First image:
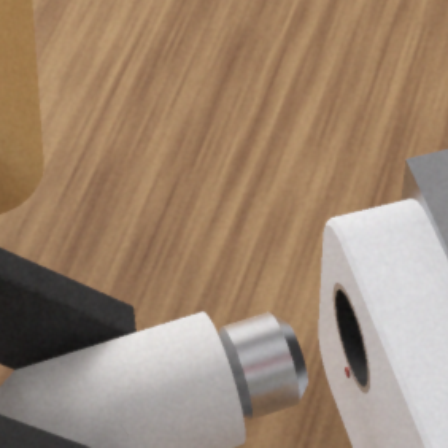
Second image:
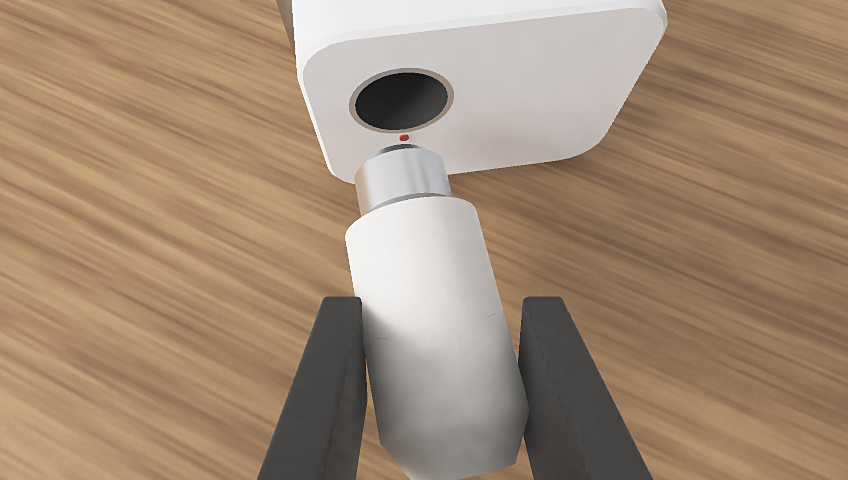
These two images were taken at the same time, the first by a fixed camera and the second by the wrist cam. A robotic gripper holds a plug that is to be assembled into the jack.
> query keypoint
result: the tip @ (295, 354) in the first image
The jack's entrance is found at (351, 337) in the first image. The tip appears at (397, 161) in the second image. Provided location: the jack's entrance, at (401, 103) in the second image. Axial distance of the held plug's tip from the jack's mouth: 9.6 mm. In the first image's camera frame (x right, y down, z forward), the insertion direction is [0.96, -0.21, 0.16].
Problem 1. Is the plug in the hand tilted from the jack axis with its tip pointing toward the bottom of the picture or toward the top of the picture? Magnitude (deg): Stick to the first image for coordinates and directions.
Up, 3°

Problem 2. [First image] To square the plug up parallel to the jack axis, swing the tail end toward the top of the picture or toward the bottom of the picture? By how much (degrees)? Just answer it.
Up, 3°

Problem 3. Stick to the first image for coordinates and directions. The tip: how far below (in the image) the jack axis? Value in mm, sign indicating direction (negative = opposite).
0

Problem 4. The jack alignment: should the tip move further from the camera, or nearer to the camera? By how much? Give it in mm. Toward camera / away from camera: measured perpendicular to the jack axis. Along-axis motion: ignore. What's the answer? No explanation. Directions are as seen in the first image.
Nearer, 5 mm

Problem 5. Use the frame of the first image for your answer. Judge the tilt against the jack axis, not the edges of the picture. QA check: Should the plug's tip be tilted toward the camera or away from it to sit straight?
The tip should be tilted 2° toward the camera.

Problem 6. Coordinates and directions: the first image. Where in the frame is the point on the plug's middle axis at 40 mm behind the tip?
(82, 422)

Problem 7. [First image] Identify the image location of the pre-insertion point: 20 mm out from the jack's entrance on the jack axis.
(243, 365)

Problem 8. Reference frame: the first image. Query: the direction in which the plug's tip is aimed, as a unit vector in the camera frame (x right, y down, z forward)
[0.94, -0.26, 0.20]

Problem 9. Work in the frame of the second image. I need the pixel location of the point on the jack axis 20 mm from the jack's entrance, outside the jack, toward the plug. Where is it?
(416, 197)

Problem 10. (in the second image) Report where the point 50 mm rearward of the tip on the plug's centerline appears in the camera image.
(457, 434)

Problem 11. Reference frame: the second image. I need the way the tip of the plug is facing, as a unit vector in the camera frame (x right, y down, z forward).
[-0.21, -0.91, 0.35]

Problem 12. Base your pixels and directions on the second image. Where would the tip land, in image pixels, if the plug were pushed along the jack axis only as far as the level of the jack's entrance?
(390, 119)

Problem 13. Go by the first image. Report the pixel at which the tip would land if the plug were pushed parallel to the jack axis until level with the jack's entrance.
(345, 341)

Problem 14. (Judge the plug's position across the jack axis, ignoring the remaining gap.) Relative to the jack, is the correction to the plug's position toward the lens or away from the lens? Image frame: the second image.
Toward the lens

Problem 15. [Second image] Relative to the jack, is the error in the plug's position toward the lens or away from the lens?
Away from the lens
